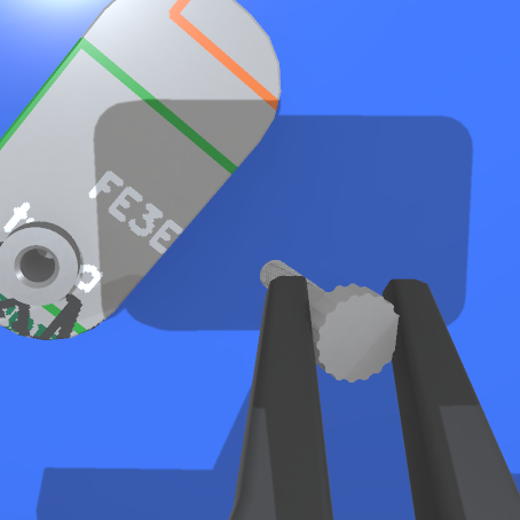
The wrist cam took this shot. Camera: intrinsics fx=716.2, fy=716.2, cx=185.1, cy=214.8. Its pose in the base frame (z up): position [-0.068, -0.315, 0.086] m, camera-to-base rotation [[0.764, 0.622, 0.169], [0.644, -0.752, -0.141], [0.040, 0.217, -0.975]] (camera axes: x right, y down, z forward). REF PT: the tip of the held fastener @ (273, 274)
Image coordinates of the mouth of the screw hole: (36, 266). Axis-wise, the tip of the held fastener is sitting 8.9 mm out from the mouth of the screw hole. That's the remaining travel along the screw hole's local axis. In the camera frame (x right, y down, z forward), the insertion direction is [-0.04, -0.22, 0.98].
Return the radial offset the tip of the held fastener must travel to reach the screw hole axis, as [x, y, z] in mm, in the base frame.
[-23.5, -21.5, 0.0]

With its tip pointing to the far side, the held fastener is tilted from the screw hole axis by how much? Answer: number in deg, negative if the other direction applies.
0

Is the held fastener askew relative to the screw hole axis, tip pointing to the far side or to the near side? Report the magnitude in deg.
0°

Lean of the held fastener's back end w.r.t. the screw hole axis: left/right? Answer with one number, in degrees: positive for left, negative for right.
-14

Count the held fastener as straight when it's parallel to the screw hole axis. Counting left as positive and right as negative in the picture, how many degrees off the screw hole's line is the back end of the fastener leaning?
-14°
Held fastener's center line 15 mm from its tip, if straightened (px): (295, 315)

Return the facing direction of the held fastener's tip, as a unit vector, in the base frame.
[-0.20, -0.15, -0.97]

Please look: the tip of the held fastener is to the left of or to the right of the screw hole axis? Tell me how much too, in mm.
31.8 mm right
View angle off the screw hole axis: 19°
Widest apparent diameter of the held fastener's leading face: 31 px
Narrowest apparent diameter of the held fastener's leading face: 27 px

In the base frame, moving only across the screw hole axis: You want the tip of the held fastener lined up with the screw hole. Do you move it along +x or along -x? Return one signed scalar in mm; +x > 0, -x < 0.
-23.5

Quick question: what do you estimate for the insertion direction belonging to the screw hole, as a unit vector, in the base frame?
[0.00, 0.00, -1.00]
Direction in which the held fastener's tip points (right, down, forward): [-0.29, -0.22, 0.93]

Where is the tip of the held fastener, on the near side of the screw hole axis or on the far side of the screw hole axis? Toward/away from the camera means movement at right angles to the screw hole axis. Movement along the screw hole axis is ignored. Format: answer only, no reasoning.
Near side
